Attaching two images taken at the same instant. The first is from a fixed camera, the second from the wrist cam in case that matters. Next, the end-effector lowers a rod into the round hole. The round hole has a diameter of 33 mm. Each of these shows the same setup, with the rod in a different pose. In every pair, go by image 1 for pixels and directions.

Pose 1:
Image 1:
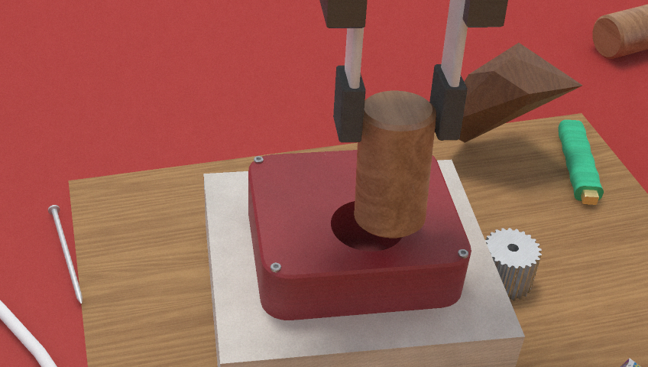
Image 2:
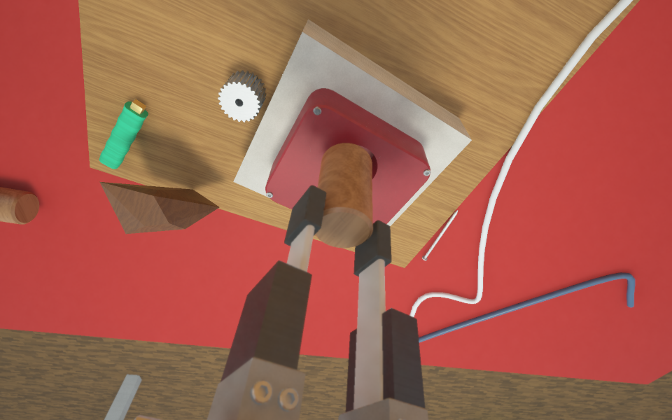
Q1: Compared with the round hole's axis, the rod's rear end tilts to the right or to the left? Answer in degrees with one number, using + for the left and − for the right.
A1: 3
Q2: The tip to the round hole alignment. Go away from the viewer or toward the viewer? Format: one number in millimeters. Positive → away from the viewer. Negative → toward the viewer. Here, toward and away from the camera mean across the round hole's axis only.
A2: 3.4
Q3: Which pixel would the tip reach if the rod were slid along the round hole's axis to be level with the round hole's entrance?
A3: [387, 232]

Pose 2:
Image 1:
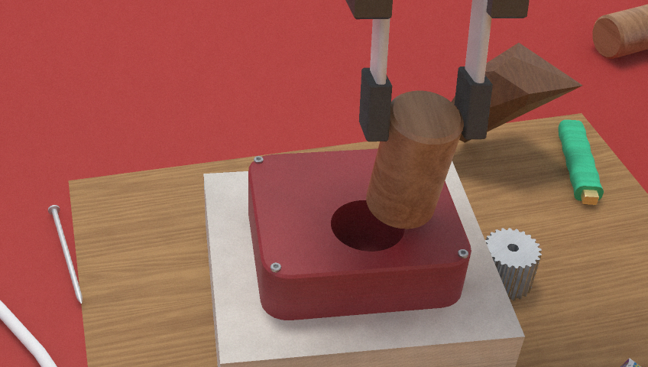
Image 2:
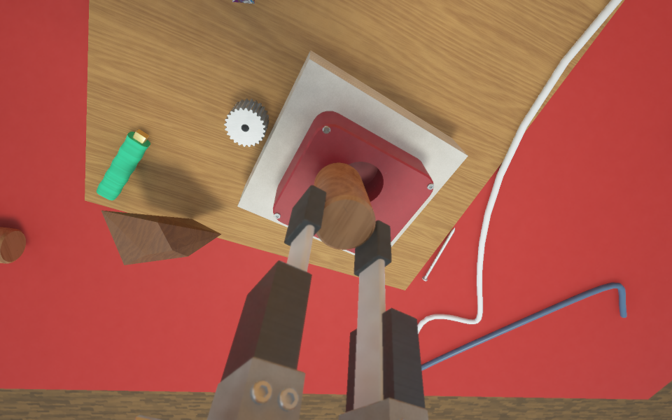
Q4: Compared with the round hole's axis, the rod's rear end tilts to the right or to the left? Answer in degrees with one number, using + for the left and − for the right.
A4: -5
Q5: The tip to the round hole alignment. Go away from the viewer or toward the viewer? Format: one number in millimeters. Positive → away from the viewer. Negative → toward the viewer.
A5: -8.2
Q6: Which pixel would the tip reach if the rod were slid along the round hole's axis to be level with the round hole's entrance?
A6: [397, 216]

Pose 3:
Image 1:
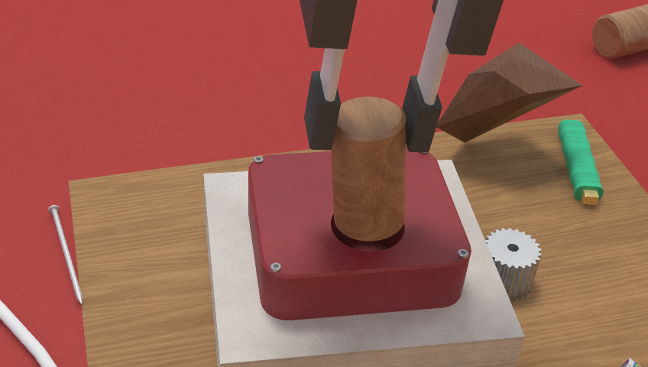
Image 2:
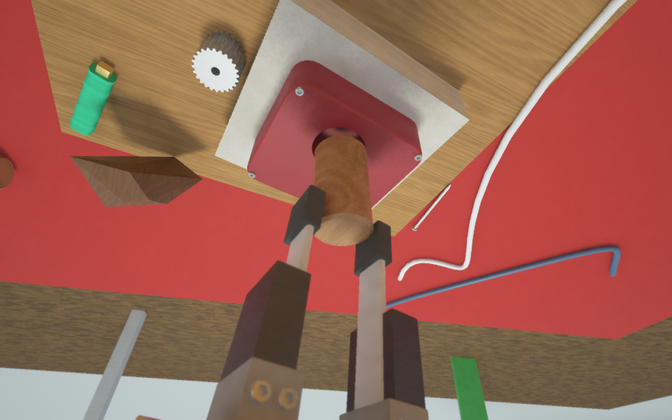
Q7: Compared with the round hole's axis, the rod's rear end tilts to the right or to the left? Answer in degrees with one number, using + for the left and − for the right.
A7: 6
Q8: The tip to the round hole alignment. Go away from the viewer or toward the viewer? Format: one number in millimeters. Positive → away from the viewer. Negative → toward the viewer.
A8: 2.0
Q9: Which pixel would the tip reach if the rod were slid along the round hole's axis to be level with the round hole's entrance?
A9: [368, 228]

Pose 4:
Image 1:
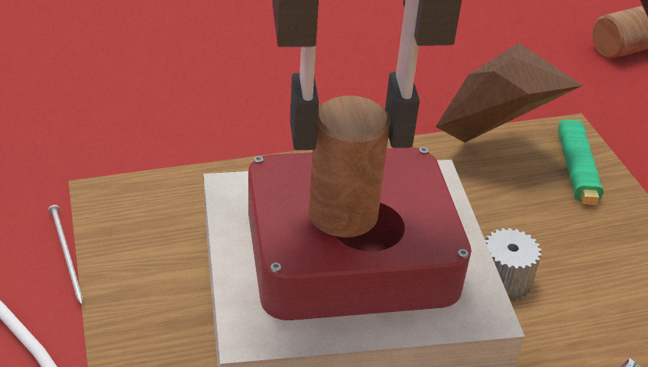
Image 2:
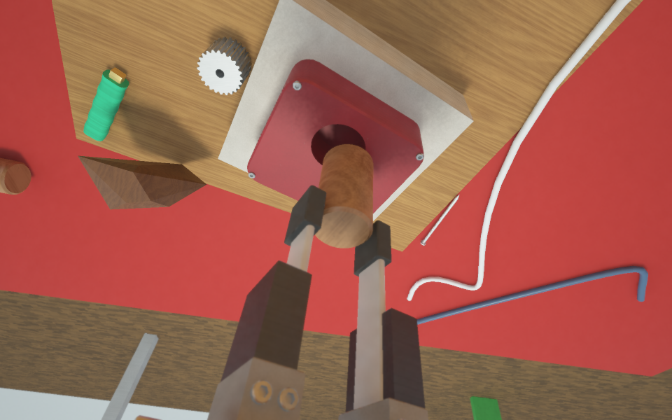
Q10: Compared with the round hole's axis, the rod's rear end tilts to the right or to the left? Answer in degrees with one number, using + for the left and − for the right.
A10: 0
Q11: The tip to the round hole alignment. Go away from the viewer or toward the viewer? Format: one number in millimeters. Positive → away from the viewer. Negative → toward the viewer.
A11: -2.4
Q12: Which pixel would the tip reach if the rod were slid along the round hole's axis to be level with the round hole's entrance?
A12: [342, 218]

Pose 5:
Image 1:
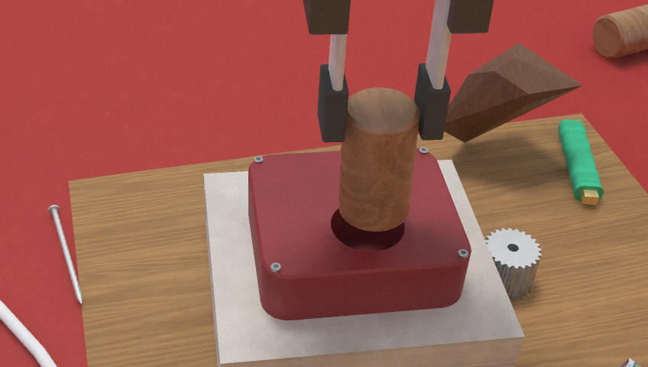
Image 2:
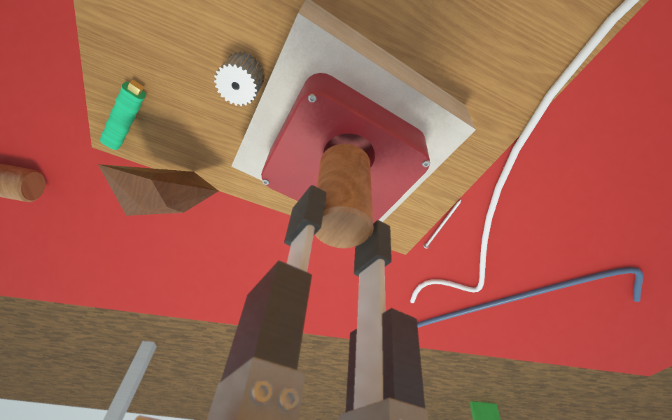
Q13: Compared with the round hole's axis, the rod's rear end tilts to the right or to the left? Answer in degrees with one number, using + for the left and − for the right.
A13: 2
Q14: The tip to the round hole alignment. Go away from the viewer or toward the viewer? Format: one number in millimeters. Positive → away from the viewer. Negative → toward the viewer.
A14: -1.1
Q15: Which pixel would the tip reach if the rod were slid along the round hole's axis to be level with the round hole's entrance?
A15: [371, 223]
